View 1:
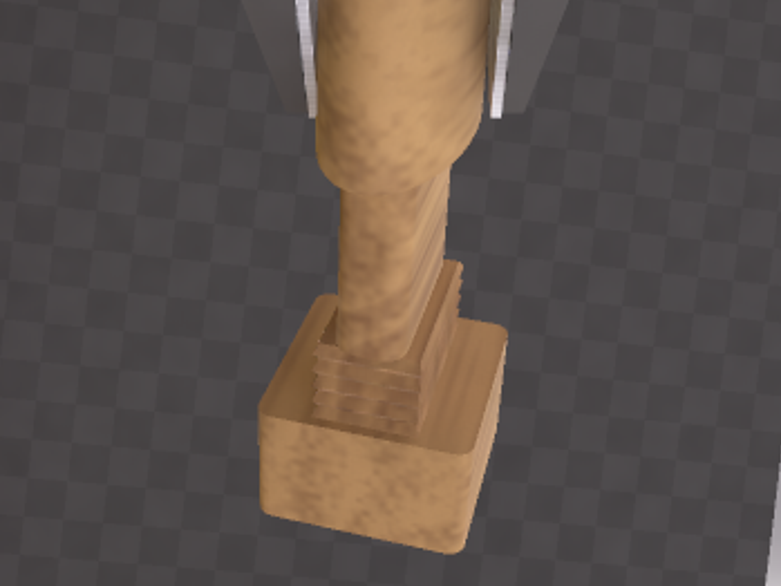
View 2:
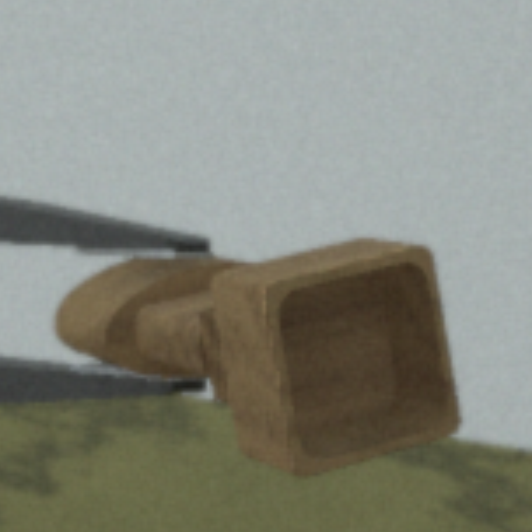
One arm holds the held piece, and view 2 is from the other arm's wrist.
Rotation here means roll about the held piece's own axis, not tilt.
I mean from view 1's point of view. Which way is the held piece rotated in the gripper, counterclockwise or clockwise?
Clockwise
